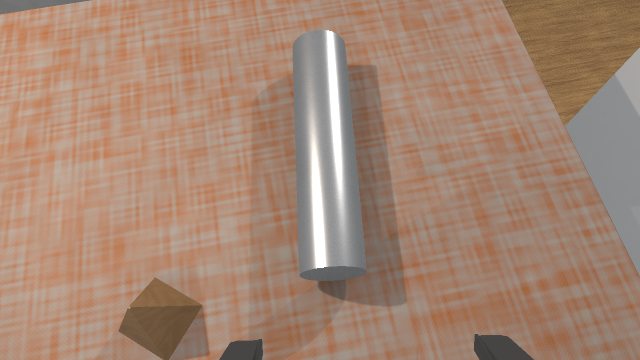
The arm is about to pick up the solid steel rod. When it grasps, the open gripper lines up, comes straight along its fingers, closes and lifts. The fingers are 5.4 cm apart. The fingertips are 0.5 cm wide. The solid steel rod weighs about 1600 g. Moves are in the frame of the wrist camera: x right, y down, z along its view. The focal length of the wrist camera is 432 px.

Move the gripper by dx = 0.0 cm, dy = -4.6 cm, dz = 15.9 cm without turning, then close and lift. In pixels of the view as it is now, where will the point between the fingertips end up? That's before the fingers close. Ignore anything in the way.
[340, 173]

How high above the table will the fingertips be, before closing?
3.1 cm

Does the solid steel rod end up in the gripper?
No

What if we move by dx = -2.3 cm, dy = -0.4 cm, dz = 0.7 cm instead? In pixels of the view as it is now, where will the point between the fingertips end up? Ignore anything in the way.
[280, 318]
